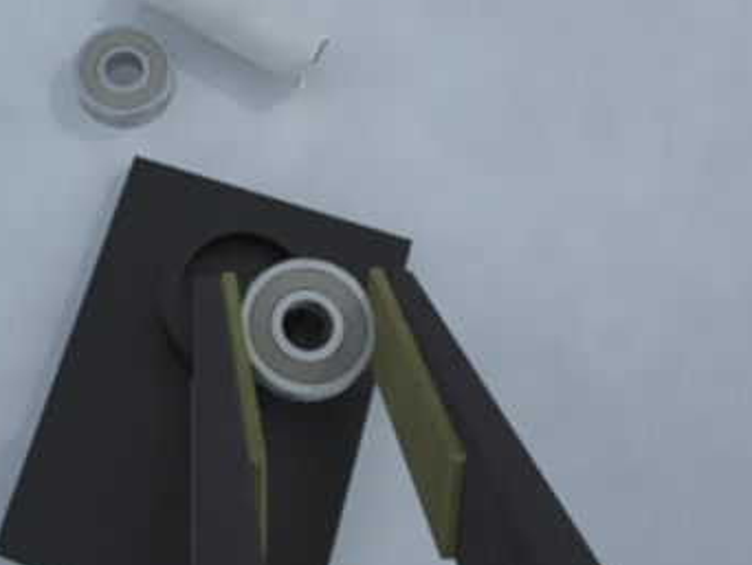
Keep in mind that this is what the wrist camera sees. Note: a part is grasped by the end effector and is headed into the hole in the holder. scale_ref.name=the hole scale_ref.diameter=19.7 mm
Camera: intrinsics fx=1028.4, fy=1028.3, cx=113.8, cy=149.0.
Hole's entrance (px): (244,293)
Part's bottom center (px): (302,332)
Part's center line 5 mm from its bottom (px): (306,326)
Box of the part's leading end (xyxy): [236, 268, 369, 400]
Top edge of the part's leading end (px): (298,268)
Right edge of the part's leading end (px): (369,332)
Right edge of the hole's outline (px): (307,292)
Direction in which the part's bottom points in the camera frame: [0.05, 0.35, 0.93]

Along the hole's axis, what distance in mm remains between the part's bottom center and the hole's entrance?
Can't tell exactly when looking along the axis: roughly 4 to 21 mm. A look from the side would settle it.
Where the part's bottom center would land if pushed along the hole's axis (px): (297,340)
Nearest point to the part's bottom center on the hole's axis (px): (246,283)

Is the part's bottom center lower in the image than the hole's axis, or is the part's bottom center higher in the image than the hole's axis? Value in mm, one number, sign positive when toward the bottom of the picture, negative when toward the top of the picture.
7

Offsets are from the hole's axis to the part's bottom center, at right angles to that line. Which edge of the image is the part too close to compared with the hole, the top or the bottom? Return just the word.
bottom
